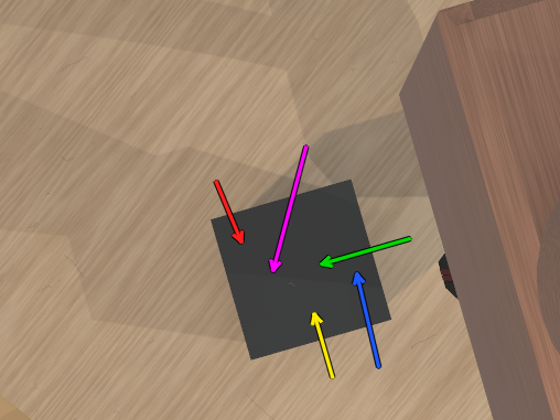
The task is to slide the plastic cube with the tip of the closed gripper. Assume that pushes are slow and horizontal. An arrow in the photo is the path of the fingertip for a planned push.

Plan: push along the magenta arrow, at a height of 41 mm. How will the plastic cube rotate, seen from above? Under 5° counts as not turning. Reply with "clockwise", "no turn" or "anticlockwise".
anticlockwise

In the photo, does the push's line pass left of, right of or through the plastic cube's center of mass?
Left of it

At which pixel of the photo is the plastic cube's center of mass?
[302, 269]

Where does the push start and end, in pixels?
From [306, 146] to [273, 270]
